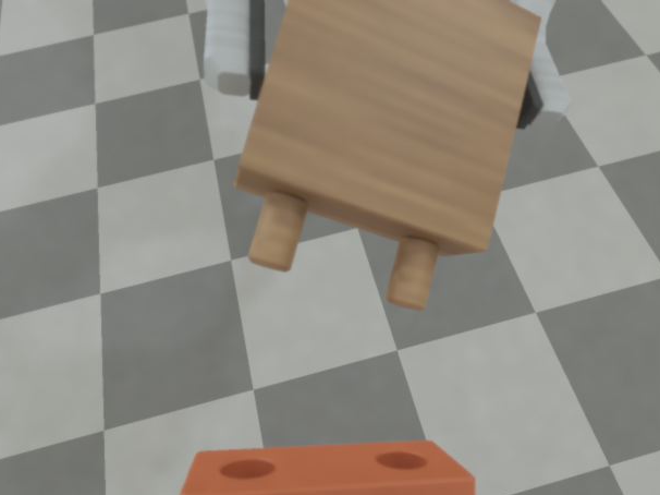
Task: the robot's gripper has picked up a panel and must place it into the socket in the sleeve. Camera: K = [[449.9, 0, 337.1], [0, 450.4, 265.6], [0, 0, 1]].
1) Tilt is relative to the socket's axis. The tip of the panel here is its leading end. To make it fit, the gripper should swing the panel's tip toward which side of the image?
Right

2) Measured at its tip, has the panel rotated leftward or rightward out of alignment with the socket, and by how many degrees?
Leftward, 14°

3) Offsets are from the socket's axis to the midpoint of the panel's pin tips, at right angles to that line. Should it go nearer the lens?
Yes

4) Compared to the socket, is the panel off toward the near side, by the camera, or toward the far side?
Toward the far side, 2 mm.

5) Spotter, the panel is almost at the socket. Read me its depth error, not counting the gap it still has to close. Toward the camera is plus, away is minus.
-2 mm

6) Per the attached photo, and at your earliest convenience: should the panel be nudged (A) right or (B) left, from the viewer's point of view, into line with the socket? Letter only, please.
B

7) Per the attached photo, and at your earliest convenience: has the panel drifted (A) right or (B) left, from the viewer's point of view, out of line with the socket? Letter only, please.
A

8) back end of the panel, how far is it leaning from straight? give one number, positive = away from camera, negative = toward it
+3°

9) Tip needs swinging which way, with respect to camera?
Away from the camera.
